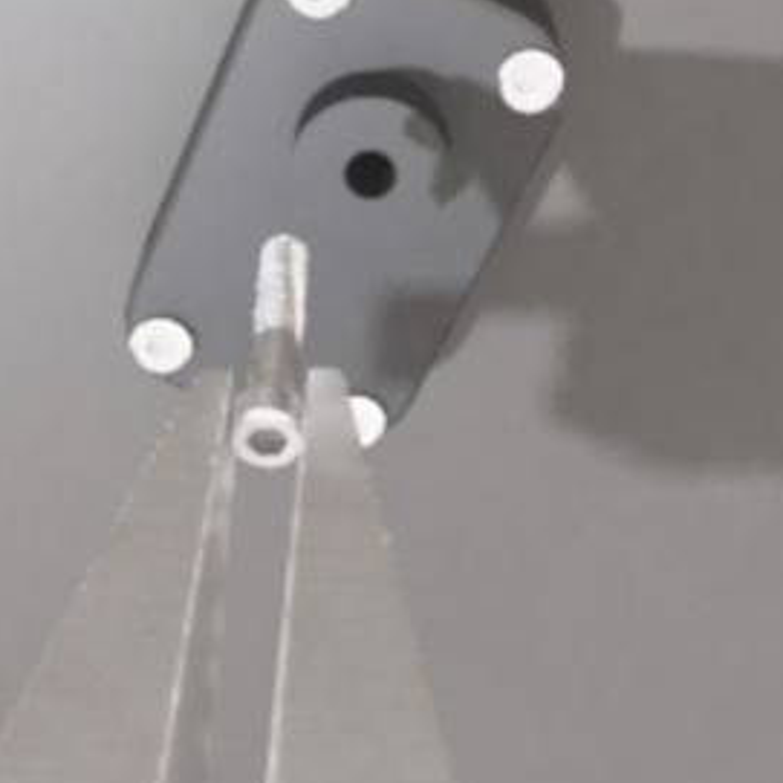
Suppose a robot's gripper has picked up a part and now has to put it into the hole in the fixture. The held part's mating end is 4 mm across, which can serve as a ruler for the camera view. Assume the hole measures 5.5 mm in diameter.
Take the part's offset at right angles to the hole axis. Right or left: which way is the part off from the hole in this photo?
It's off to the left.
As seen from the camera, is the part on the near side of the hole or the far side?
near
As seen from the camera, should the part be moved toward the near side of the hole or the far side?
far
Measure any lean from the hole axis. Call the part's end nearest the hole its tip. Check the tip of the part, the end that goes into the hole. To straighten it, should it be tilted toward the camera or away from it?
Away from it
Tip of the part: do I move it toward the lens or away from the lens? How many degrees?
Away from the lens, 15°
